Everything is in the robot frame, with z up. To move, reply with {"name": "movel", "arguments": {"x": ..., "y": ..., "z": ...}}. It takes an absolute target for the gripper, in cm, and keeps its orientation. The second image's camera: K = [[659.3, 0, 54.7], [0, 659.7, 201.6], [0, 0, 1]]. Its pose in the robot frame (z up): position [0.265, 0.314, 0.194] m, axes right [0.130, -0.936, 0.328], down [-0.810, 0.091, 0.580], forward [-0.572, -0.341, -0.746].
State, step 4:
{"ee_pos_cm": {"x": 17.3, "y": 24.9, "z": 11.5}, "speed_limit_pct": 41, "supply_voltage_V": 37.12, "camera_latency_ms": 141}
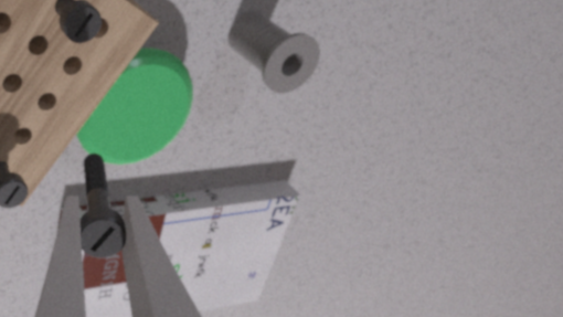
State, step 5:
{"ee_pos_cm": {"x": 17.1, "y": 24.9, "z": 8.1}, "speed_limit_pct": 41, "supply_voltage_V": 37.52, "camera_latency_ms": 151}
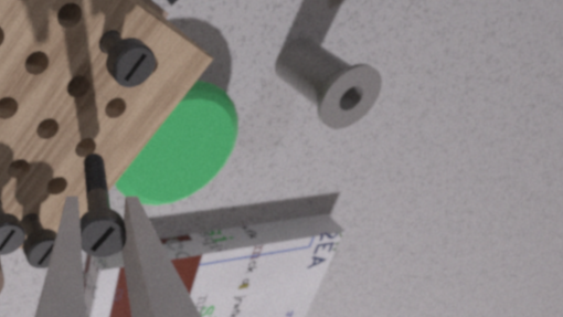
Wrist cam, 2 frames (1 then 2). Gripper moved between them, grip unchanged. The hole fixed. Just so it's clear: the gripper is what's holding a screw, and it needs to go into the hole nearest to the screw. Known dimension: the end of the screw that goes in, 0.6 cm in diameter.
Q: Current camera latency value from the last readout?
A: 151 ms
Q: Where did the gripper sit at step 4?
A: {"x": 17.3, "y": 24.9, "z": 11.5}
